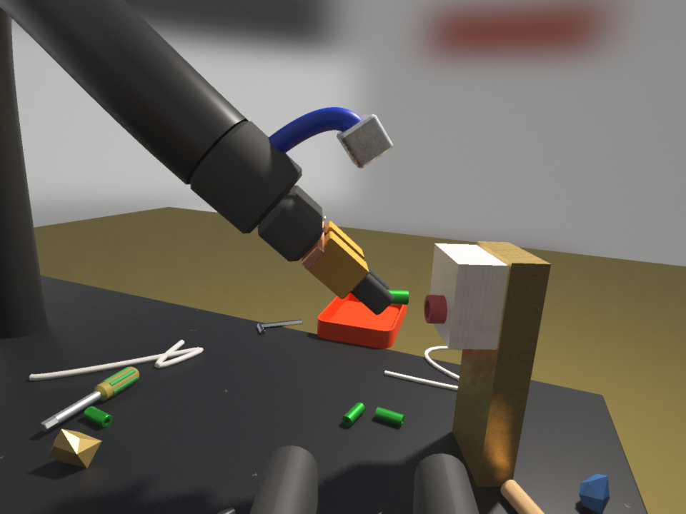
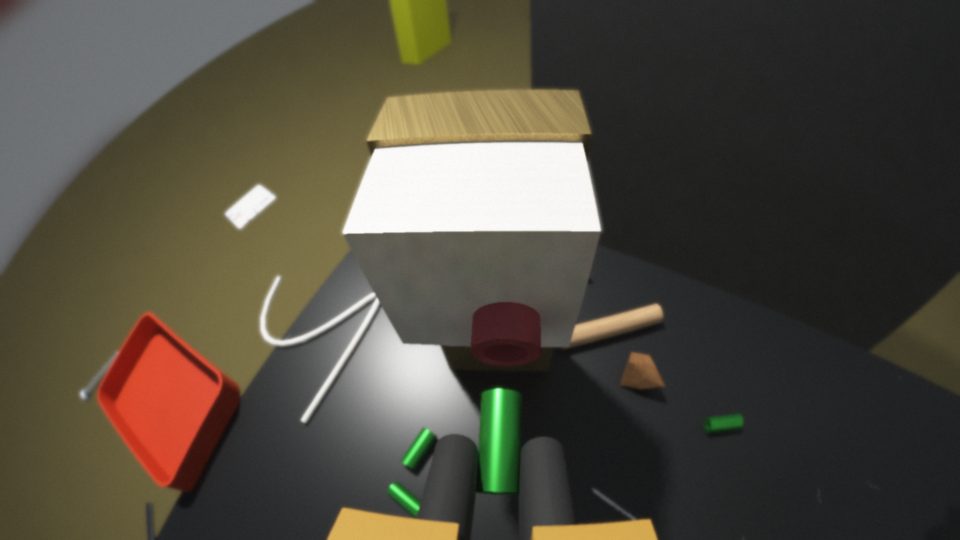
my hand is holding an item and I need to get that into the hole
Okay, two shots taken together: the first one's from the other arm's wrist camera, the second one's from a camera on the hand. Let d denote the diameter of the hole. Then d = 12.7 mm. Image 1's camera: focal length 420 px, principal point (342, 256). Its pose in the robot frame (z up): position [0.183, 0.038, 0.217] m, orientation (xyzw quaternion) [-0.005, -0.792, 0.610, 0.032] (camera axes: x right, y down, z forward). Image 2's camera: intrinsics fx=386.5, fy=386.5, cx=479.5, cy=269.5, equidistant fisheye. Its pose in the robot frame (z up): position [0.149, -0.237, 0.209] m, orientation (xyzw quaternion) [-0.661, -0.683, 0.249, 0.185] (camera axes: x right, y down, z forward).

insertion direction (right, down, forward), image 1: [1.00, 0.03, 0.06]
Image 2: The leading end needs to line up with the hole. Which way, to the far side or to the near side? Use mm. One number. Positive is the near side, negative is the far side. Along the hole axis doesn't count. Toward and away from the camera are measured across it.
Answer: -8.1
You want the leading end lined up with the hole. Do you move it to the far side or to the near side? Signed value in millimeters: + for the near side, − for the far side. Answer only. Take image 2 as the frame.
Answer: -8.1
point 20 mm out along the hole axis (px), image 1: (399, 308)
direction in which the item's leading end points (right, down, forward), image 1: [1.00, 0.03, 0.06]
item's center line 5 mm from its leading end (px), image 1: (400, 297)
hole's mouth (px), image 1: (427, 309)
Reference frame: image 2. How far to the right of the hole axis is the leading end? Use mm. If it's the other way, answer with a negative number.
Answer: -0.7
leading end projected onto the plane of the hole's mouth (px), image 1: (428, 298)
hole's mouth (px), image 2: (505, 353)
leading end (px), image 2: (501, 395)
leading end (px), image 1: (407, 297)
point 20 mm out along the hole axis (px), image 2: (503, 421)
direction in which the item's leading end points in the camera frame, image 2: [0.06, -0.81, 0.58]
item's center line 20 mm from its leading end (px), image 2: (498, 473)
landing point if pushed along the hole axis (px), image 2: (503, 341)
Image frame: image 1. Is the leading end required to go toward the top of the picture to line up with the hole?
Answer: no
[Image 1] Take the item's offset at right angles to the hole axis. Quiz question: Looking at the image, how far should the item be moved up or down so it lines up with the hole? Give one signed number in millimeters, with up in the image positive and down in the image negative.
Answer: -7.8 mm
